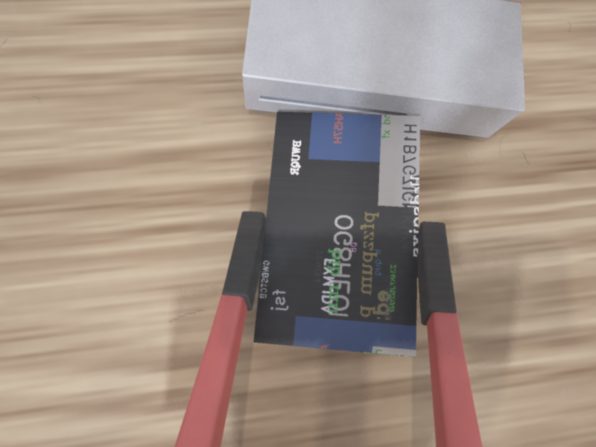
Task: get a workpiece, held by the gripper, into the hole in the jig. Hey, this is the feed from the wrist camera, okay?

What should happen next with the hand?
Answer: Twist the workpiece 10 deg clockwise, as seen from its tail end. Move the workpiece 5.3 mm left and 2.1 mm towards the camera. Then push it straight in.

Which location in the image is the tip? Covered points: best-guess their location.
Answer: (347, 113)

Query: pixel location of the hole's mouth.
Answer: (333, 106)

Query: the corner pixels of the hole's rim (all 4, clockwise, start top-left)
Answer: (259, 96), (406, 114), (404, 117), (259, 99)

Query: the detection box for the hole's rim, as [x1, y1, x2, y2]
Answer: [259, 96, 406, 117]

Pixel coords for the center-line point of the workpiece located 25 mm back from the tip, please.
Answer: (343, 176)

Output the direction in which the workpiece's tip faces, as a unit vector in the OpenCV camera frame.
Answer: [0.08, -0.97, 0.21]

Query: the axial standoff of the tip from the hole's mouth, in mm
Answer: 1.5 mm

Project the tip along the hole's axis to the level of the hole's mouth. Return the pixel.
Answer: (347, 110)
